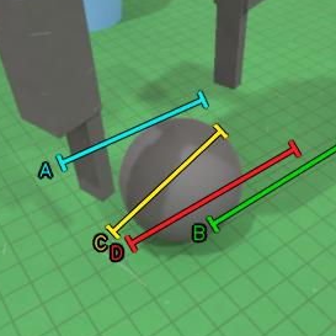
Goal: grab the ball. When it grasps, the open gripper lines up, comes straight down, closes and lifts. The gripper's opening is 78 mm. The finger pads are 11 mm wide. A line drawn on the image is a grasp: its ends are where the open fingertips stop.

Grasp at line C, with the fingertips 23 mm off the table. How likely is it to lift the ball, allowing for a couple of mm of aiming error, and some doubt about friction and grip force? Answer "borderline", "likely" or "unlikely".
likely
